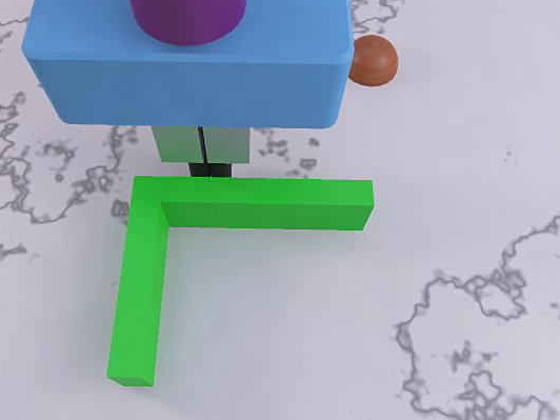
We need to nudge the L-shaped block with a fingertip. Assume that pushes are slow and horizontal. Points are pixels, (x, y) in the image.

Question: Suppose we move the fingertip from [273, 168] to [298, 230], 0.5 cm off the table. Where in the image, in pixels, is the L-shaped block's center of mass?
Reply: [209, 238]

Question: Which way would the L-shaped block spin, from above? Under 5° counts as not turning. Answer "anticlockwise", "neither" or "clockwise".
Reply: clockwise
